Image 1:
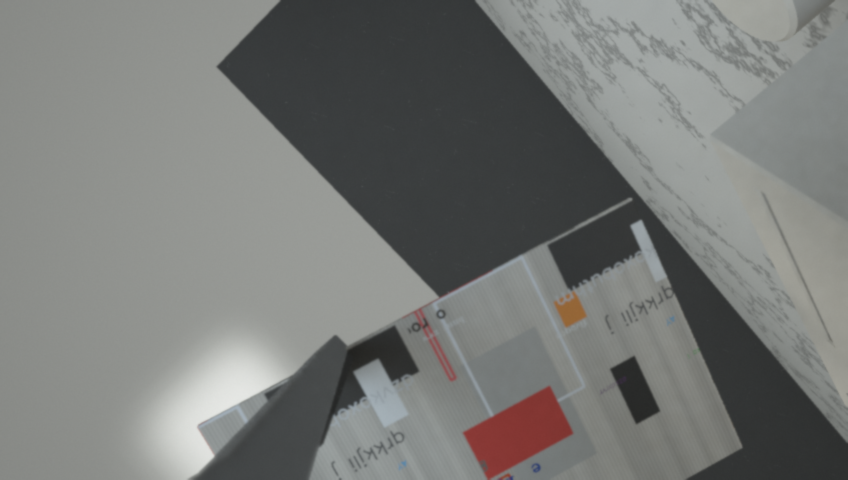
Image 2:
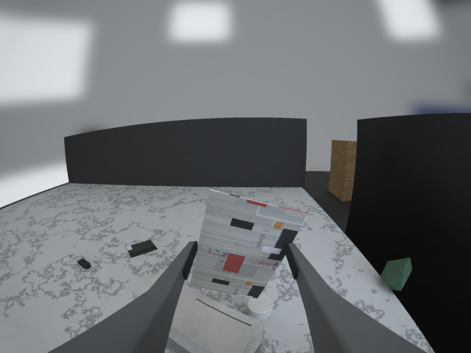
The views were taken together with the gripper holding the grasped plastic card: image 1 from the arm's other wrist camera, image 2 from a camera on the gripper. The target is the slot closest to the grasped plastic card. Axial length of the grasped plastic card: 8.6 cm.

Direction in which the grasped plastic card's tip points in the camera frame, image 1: [0.89, -0.46, 0.05]
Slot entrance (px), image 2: [221, 311]
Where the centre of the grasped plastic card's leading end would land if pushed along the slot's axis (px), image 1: [774, 259]

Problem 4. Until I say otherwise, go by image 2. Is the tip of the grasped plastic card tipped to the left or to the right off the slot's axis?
Left
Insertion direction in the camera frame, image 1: [0.74, -0.65, -0.17]
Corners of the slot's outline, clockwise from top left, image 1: [757, 192], [765, 197], [832, 343], [826, 339]
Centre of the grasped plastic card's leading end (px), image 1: [688, 326]
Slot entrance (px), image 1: [800, 279]
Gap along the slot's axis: 19.3 mm

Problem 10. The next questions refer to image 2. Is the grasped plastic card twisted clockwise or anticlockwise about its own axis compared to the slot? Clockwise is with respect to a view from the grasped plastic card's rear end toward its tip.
Anticlockwise

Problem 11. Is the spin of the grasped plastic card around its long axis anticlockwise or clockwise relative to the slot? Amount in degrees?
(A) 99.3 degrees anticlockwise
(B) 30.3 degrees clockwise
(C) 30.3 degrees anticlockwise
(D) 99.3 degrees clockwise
C
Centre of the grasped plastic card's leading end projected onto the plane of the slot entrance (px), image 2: [225, 307]
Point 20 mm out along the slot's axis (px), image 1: [706, 351]
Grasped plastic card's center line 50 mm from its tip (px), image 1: [451, 454]
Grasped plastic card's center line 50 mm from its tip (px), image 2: [242, 250]
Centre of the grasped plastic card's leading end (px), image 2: [224, 292]

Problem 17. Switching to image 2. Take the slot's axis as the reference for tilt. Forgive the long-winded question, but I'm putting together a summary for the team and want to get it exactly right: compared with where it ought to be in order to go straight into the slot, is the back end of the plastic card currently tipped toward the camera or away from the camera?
Toward

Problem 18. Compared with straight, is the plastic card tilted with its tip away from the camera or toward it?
It's tilted with its tip away from the camera.

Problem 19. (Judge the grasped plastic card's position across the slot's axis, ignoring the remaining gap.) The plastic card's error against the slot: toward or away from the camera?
Away

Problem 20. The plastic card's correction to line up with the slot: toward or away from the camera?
Toward
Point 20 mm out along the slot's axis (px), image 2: [220, 296]

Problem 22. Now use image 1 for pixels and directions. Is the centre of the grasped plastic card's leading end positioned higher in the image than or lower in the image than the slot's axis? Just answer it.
Higher

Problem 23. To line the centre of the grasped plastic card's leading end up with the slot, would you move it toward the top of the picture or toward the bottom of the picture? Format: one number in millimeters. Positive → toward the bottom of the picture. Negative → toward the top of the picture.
5.2
